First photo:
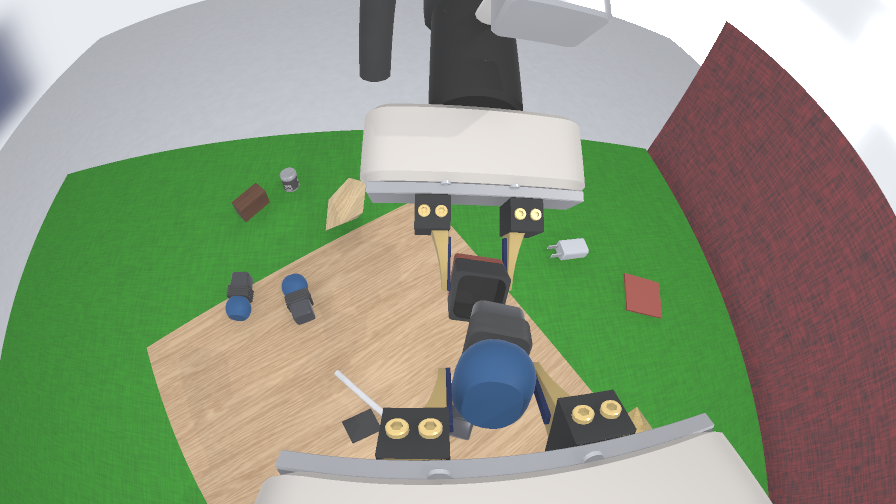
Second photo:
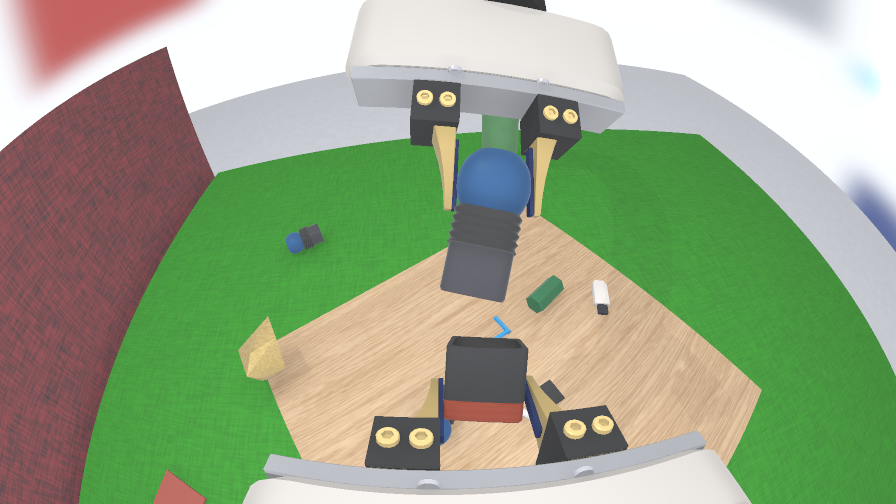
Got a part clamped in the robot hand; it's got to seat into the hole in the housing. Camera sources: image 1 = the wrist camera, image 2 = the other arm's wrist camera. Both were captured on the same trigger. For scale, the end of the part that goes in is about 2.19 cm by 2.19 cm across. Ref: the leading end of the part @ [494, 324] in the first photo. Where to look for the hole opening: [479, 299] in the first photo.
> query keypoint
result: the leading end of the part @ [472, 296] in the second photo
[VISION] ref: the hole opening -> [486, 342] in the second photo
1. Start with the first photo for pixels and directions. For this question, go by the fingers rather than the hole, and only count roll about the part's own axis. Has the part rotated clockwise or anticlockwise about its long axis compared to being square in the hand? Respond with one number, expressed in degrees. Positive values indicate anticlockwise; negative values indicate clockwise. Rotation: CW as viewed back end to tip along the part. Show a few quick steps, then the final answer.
Across its tip, its midline runs from [471, 320] to [518, 329]
Square in the fingers, that would run from [470, 324] to [519, 325]
So it's rolled about 11° clockwise
Answer: -11
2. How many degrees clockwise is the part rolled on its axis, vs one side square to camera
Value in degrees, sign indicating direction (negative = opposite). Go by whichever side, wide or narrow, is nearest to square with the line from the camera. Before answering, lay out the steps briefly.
Across its tip, its midline runs from [471, 320] to [518, 329]
Square to the camera, that would run from [470, 324] to [519, 325]
So it's rolled about 12° clockwise
Answer: +12
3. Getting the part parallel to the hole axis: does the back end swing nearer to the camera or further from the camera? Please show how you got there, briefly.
Tip at [494, 324]
50 mm back along its center line: [492, 405]
If it were straight, that would be at [517, 408]
The difference has a component of 7.8 px nearer to the camera
At about 2.19 px/mm, that's 7.8 / 2.19 = 3.6 mm
Its back end leans asin(3.6 / 50) = 4° that way, so its tip points further from the camera
Answer: Further
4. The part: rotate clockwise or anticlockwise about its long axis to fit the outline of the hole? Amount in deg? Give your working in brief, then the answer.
Across its tip, its midline runs from [471, 320] to [518, 329]
Matched to the hole, that would run from [471, 320] to [518, 329]
So it's rolled about 0°
Answer: 0°
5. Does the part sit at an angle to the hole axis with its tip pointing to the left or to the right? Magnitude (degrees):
Right, 8°
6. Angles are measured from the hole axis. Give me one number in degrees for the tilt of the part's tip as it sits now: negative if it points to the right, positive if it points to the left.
-8°
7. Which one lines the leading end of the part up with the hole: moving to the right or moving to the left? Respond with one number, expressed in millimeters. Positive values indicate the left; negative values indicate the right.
+3.7
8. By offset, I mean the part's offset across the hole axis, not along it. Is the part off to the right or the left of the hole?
It's off to the right.
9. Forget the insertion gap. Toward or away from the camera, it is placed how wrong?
Too far away from the camera
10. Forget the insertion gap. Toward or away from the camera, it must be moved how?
Toward the camera
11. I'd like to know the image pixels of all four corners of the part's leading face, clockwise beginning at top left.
[475, 298], [524, 308], [512, 349], [466, 340]
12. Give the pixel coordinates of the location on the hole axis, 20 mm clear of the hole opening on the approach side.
[484, 321]
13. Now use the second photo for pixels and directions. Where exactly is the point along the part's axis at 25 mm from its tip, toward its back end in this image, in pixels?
[486, 226]
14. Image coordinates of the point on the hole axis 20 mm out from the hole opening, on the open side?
[489, 283]
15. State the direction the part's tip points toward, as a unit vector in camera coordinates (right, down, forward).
[-0.21, 0.97, -0.08]
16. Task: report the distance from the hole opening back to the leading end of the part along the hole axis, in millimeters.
15.4 mm
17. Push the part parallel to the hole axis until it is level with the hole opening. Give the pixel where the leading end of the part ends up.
[469, 340]
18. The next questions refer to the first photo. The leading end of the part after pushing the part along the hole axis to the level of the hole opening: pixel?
[490, 307]
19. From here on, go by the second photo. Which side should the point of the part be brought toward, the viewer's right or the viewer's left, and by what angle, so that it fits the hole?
The viewer's right, 9°
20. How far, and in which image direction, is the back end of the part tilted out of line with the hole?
9° to the right
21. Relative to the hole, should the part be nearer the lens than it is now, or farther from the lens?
Nearer
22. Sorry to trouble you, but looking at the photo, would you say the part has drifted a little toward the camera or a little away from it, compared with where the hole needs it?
away
